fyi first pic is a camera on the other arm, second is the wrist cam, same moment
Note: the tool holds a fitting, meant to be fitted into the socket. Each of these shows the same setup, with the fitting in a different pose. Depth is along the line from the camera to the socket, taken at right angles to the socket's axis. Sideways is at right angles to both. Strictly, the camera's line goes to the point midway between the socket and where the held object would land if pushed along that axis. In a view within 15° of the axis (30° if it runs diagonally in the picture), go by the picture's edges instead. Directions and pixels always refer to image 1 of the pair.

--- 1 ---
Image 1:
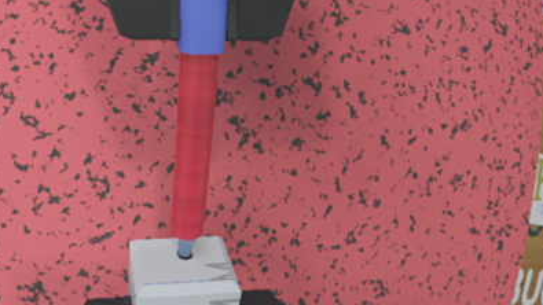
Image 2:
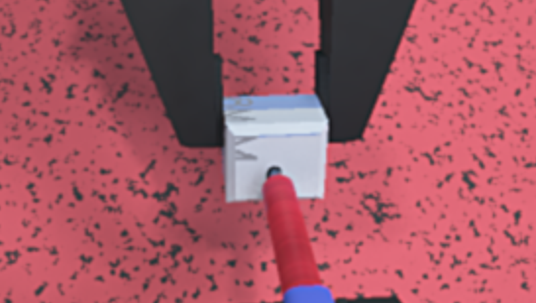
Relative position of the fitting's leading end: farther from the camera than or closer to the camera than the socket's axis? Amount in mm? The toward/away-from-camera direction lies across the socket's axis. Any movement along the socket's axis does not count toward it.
0.1 mm farther

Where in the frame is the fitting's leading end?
x=184, y=251

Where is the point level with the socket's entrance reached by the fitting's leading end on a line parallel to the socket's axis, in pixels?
x=184, y=253

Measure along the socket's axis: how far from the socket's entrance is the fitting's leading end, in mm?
0.4 mm

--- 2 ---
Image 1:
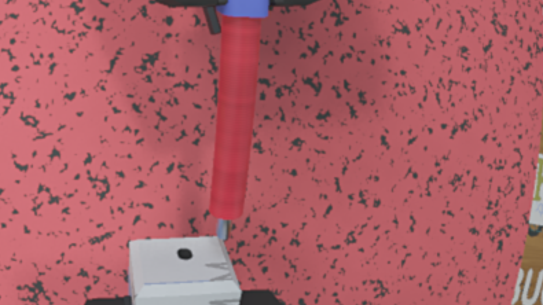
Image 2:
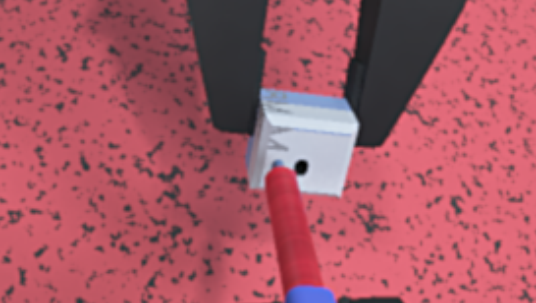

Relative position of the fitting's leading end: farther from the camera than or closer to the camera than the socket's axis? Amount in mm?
1.3 mm closer

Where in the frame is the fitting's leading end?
x=223, y=234

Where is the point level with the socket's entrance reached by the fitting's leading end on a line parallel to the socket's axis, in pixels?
x=219, y=261

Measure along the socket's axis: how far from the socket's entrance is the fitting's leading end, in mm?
6.8 mm

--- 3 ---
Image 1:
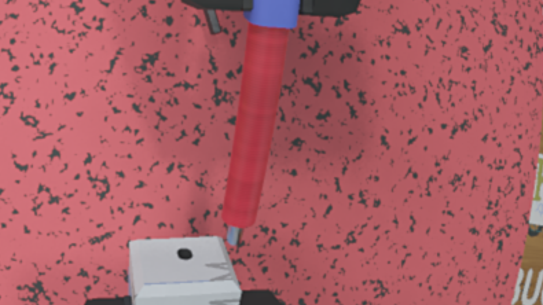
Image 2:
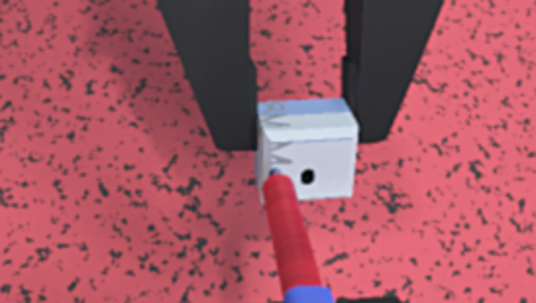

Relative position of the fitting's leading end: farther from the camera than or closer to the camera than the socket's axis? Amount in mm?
2.6 mm closer

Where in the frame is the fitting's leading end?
x=233, y=239

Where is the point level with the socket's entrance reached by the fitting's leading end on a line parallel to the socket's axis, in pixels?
x=229, y=266

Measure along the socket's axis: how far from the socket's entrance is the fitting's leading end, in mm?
6.8 mm

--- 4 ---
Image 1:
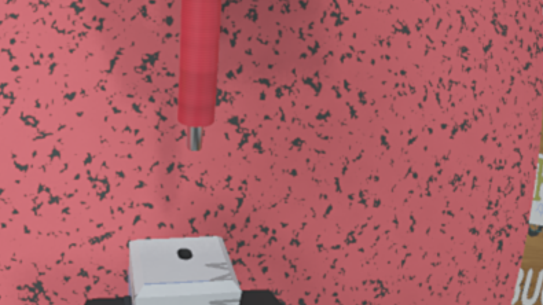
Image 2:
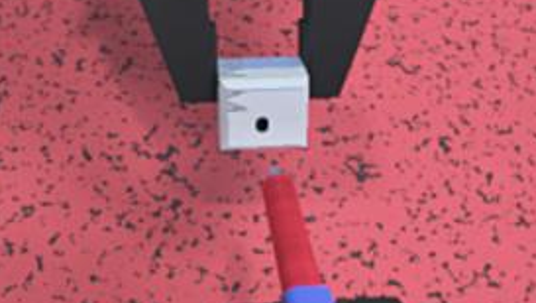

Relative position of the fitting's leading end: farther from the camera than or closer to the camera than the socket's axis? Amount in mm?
0.0 mm

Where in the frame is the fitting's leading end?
x=193, y=147

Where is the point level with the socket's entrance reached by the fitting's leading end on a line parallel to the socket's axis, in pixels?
x=184, y=253

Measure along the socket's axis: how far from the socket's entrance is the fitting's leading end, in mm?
24.4 mm

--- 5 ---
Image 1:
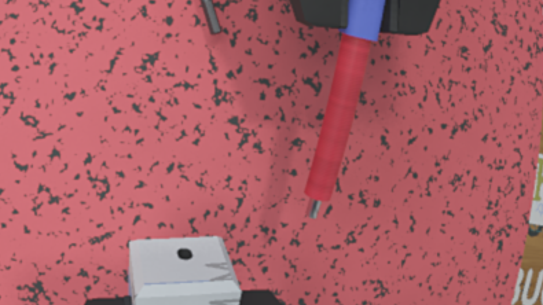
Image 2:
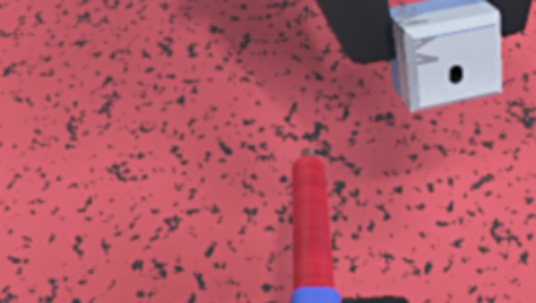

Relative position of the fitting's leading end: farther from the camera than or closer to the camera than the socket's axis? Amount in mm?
21.9 mm farther

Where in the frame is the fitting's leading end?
x=311, y=215

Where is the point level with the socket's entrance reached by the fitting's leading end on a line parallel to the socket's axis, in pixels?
x=310, y=216

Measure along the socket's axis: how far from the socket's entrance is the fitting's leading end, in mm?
0.4 mm

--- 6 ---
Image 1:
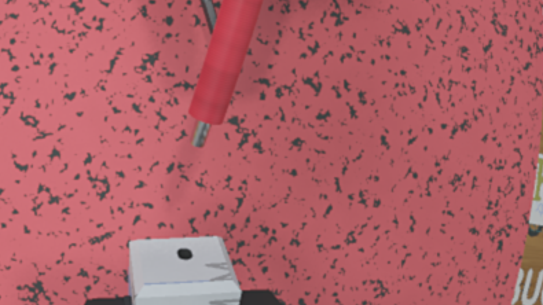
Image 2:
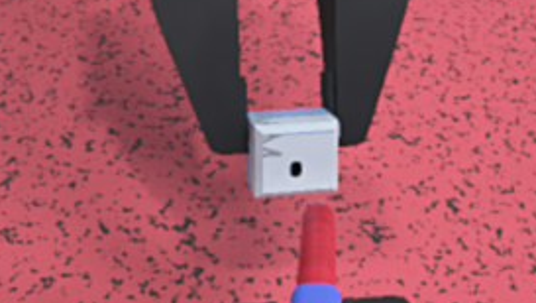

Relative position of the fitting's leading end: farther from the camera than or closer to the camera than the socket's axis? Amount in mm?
0.9 mm farther

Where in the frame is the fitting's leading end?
x=196, y=143

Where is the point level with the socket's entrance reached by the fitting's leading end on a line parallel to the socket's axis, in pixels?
x=187, y=251

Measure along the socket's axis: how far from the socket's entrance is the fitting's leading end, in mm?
24.8 mm
